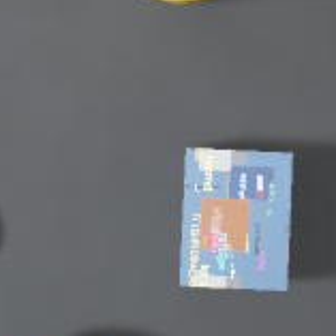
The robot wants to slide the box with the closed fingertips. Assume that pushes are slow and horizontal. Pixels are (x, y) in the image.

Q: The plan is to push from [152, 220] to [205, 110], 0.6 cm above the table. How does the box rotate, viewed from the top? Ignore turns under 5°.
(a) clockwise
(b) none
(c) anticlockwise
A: a
